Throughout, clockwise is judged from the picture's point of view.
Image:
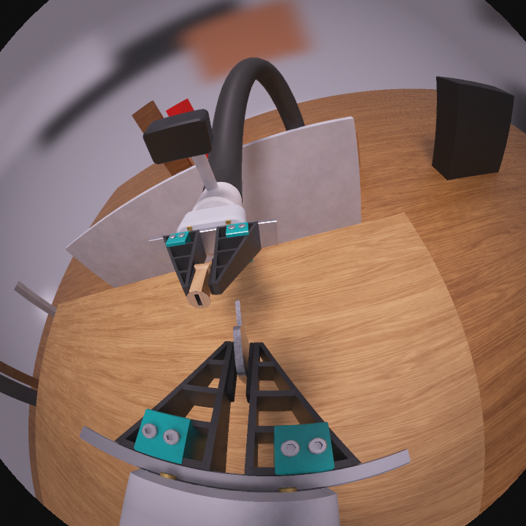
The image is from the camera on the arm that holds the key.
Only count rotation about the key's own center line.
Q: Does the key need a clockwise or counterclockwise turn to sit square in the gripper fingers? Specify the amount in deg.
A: Clockwise, 5 degrees
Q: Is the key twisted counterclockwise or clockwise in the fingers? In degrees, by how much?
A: Counterclockwise, 5 degrees
